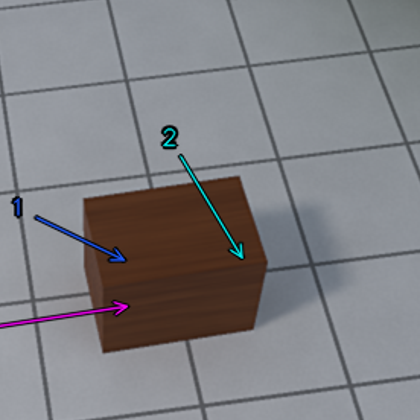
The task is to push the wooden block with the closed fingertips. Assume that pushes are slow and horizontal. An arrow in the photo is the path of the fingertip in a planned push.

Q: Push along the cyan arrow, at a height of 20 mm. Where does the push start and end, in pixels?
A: From (180, 156) to (241, 257)

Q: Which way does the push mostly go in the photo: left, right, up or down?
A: down

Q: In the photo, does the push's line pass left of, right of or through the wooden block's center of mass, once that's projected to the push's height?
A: Right of it

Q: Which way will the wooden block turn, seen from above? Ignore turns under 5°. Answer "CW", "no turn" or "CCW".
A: CW
